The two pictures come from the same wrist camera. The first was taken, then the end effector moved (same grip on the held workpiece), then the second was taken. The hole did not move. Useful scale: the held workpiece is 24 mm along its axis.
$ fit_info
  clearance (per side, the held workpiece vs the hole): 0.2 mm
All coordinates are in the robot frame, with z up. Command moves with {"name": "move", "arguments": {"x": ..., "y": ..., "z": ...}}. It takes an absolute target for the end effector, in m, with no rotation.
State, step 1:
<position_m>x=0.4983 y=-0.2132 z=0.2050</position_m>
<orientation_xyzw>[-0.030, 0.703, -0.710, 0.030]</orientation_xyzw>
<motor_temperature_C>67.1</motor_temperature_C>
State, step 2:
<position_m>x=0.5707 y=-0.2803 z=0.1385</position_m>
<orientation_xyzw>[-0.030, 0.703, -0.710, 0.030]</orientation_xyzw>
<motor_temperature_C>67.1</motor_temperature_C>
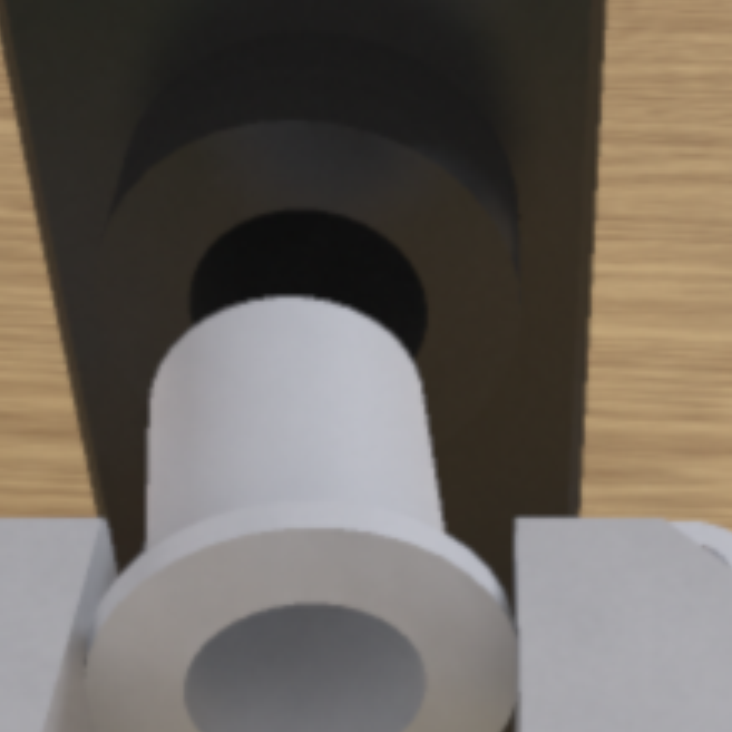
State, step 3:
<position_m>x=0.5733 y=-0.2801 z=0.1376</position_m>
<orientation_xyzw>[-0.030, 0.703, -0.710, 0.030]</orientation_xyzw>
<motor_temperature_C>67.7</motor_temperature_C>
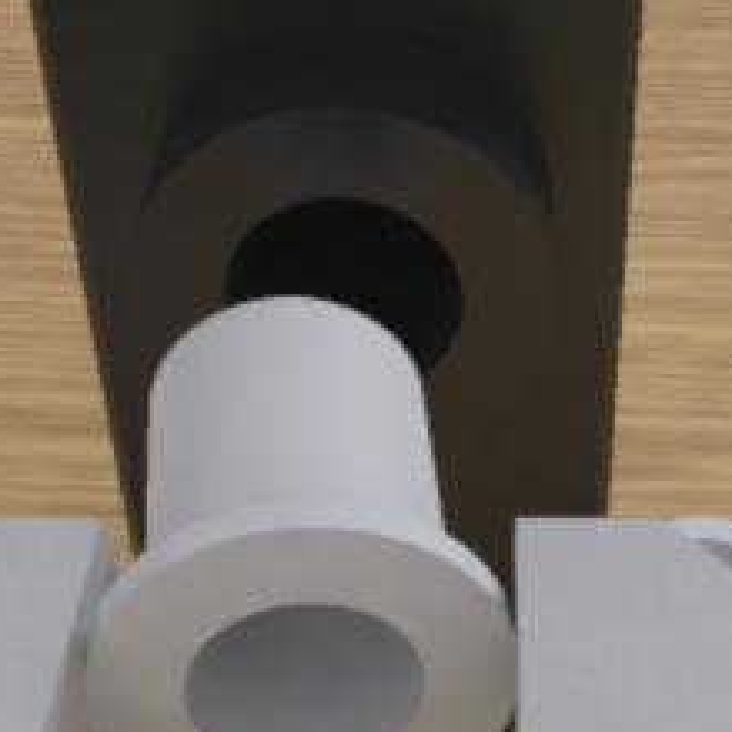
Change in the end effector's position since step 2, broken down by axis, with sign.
x=0.0026 y=0.0002 z=-0.0009
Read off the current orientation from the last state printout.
[-0.030, 0.703, -0.710, 0.030]
